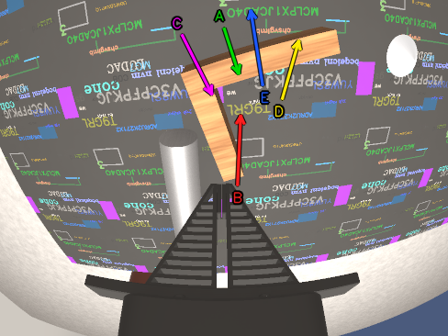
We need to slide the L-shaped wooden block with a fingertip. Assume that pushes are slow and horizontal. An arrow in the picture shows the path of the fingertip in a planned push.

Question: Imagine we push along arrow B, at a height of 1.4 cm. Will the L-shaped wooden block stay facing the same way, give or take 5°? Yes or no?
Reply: Yes
